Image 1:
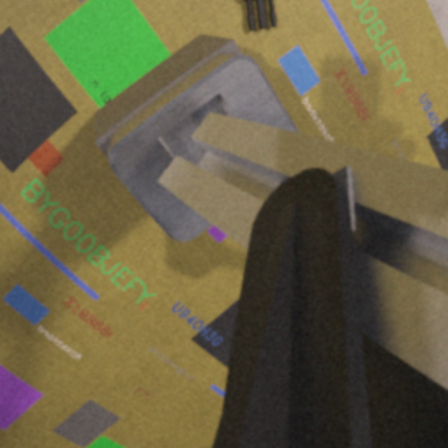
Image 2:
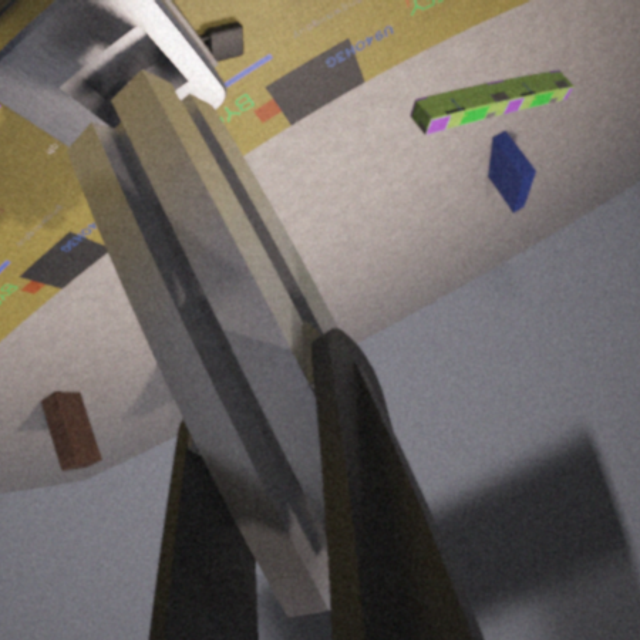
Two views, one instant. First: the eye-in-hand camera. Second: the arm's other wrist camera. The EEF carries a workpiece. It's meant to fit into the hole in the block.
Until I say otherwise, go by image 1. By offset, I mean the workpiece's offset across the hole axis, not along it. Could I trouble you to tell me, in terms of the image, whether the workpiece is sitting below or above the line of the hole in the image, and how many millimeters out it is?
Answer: Below, 2.0 mm
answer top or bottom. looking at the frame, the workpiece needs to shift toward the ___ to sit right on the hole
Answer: top
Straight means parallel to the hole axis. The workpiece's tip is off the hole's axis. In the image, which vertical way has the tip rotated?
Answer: Down
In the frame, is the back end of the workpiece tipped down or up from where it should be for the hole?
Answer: up
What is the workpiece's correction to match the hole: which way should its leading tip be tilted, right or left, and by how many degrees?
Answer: Right, 9 degrees
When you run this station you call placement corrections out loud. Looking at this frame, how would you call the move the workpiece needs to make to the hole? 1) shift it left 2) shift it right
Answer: 2
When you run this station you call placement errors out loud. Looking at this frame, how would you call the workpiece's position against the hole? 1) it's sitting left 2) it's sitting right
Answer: 1
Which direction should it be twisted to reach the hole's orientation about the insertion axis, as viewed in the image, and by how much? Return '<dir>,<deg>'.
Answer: clockwise,13
